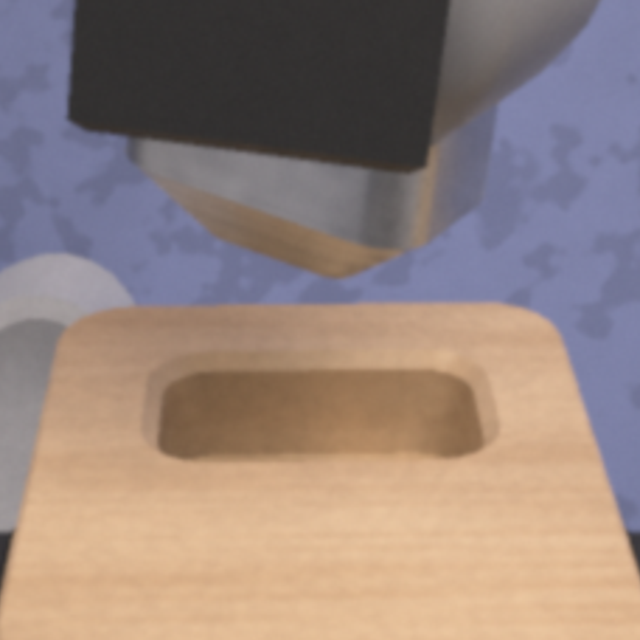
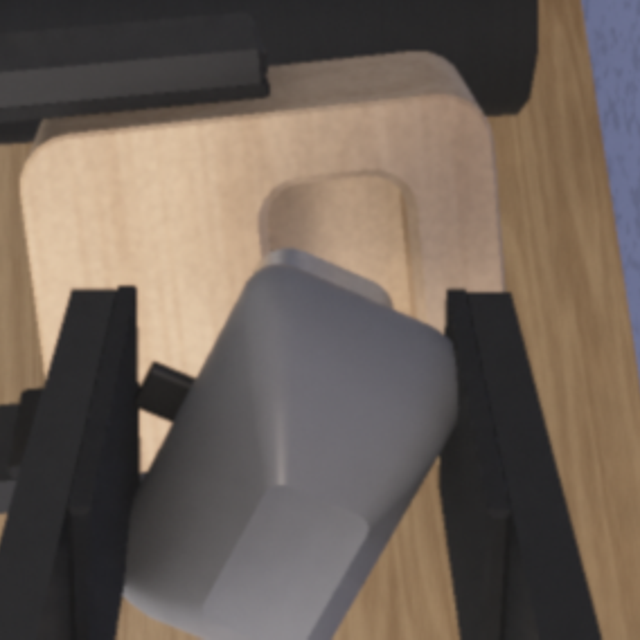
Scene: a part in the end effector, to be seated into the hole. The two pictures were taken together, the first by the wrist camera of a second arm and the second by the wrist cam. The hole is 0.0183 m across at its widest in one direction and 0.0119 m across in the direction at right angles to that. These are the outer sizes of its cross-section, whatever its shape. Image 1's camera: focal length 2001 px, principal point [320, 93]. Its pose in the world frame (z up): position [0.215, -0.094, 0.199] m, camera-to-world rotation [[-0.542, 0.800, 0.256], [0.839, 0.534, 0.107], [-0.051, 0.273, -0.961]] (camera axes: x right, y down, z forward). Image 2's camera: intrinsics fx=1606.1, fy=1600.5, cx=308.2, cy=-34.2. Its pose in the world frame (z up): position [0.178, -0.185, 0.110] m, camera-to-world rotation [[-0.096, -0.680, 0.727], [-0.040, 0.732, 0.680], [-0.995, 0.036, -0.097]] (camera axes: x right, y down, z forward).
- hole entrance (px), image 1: [319, 402]
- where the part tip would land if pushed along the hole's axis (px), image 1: [297, 447]
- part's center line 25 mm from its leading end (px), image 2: [285, 536]
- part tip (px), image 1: [296, 239]
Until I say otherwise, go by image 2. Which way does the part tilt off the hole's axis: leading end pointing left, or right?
right
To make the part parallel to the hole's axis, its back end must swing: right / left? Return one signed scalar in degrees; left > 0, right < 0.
-3.9
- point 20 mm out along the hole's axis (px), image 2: [366, 387]
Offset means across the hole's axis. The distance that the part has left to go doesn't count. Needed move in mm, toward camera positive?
-1.6 mm
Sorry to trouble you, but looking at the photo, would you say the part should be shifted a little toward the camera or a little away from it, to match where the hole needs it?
away
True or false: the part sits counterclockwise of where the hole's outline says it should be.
False.
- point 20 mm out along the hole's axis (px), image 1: [319, 67]
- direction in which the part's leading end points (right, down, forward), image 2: [-0.01, -0.29, 0.96]
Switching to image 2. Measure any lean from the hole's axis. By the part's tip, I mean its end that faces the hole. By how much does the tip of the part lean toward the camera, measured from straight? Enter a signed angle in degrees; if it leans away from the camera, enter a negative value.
5.8°
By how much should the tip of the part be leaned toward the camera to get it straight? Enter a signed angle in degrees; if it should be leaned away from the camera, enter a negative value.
-5.8°
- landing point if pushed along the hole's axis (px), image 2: [281, 277]
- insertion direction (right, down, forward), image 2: [-0.06, -0.18, 0.98]
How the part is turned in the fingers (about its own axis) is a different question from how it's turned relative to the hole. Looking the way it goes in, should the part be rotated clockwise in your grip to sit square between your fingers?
No
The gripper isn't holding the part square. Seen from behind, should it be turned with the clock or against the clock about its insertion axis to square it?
It should be turned against the clock.
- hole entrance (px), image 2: [344, 284]
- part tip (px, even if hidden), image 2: [288, 334]
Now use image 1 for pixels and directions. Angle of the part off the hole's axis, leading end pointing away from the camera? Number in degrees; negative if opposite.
3.4
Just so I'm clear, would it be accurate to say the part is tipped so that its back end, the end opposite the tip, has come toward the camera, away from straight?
Yes
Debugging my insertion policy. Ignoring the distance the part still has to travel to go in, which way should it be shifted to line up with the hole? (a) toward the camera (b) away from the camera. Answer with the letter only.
b
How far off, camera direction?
5.3 mm too close to the camera.
